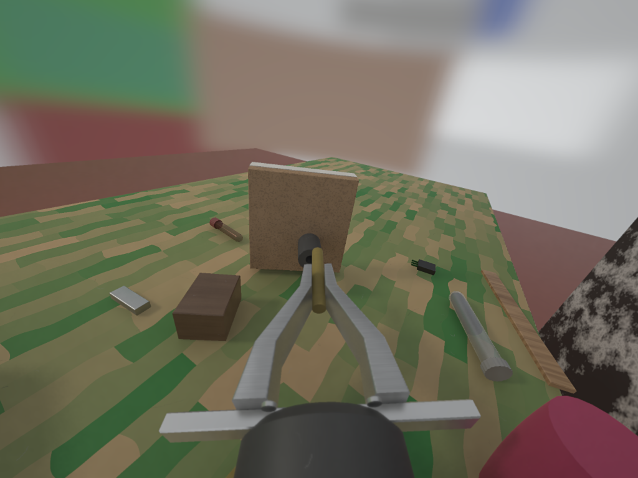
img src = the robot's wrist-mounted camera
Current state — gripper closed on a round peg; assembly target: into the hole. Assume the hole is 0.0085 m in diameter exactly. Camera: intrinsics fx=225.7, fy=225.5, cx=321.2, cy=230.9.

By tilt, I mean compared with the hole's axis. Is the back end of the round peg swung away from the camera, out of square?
Yes
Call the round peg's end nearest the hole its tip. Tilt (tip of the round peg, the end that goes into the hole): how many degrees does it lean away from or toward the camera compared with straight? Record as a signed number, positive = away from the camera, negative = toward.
-3°
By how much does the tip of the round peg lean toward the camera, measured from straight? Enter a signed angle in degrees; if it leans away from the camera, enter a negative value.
3°
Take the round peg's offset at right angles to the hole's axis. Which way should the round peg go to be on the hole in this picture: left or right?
left
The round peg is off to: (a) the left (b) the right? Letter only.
b
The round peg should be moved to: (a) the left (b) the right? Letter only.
a
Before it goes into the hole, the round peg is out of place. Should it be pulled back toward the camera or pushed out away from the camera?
Pushed out
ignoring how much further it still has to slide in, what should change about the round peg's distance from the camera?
make it farther
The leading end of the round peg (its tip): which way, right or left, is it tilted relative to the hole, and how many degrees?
Right, 4°
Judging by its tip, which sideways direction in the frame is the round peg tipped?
Right
